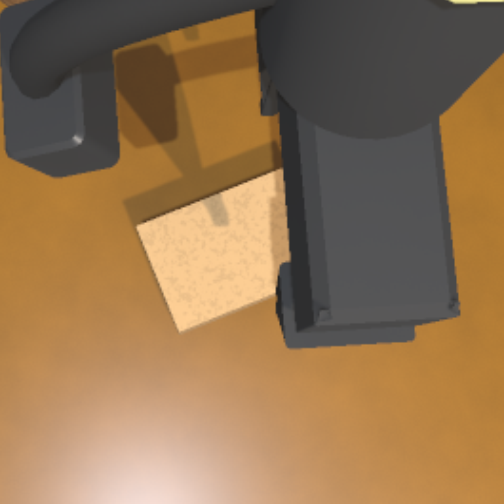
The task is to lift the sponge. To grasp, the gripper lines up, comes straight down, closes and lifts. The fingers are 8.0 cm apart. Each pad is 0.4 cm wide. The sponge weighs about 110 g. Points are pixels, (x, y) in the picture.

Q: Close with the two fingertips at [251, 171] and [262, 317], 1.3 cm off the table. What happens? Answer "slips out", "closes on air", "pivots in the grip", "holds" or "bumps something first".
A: holds
